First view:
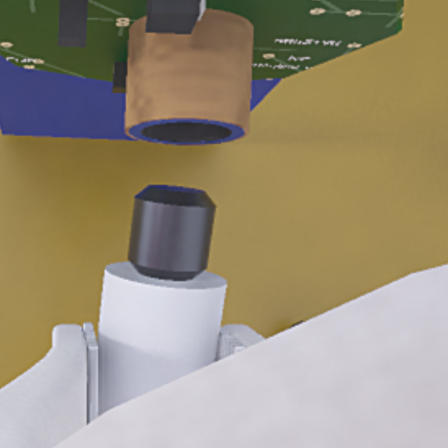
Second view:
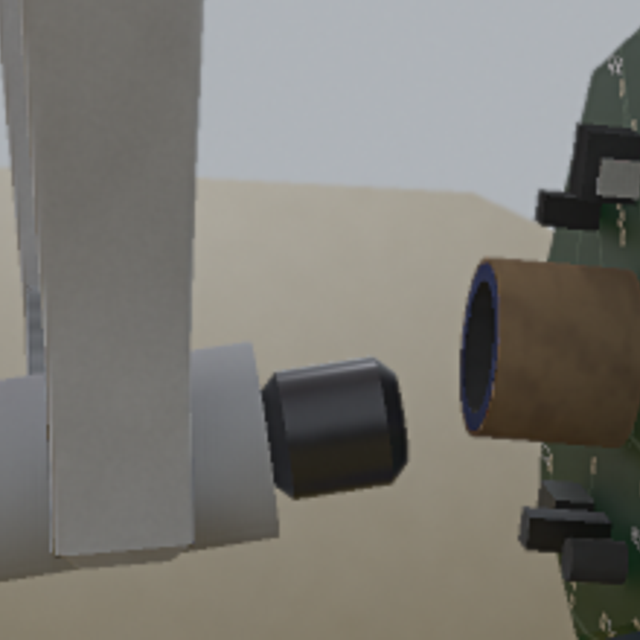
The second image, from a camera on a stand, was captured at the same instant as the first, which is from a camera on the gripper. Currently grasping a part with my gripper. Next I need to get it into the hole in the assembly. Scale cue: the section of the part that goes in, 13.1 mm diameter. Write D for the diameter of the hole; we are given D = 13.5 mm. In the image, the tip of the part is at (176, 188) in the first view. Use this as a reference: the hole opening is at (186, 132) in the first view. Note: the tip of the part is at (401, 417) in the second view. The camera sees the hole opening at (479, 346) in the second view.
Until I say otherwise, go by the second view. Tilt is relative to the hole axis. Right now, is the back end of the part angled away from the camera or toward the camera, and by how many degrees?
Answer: Away from the camera, 6 degrees

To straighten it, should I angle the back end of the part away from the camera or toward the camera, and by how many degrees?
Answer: Toward the camera, 6 degrees

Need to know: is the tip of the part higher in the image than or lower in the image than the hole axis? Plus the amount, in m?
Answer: 0.008 m lower

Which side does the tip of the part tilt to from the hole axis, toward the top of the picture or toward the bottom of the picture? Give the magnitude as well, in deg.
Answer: 13° up

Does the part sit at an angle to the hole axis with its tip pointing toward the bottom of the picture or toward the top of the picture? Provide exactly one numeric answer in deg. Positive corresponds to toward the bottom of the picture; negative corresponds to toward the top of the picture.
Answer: -13

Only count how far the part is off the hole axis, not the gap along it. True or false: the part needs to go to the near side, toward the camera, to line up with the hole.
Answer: True
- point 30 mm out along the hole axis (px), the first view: (176, 333)
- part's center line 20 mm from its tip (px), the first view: (160, 309)
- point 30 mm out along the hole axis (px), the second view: (187, 321)
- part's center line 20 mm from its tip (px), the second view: (206, 447)
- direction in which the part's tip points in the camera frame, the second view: [0.99, -0.14, 0.10]
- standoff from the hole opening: 0.007 m
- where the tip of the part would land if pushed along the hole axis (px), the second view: (469, 422)
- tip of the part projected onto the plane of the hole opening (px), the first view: (178, 143)

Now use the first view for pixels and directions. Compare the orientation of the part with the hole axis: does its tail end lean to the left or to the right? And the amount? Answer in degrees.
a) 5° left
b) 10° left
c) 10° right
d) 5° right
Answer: a

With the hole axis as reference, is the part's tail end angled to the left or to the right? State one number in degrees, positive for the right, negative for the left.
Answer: -5
